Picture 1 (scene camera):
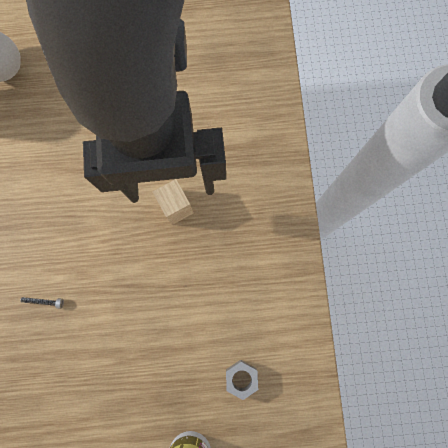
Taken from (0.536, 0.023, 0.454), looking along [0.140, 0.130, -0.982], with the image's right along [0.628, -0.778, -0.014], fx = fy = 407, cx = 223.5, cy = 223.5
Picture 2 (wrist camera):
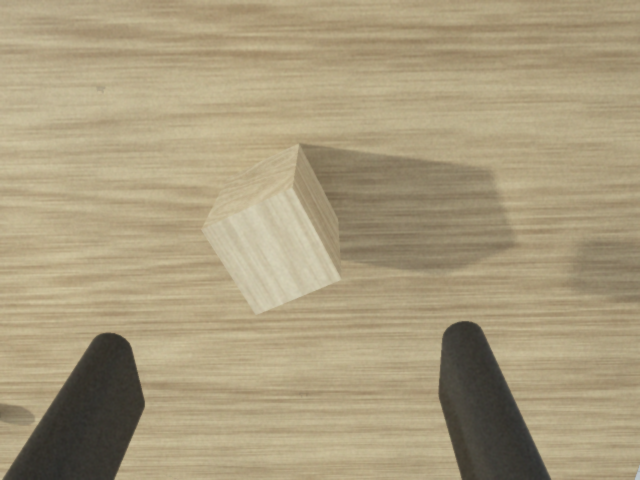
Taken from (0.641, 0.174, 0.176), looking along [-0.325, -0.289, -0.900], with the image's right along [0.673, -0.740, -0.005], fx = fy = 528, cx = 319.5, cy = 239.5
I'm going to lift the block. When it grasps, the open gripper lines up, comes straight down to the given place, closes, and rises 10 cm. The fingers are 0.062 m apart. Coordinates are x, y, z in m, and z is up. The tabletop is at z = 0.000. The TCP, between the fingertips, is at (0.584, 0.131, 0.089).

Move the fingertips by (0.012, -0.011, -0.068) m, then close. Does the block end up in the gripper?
No

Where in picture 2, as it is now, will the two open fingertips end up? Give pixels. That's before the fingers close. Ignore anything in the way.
(255, 230) and (447, 223)

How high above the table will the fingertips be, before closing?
0.021 m

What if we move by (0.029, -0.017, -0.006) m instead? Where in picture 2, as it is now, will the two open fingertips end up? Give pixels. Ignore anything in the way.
(295, 317) and (594, 307)

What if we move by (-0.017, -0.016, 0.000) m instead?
(157, 452) and (430, 445)
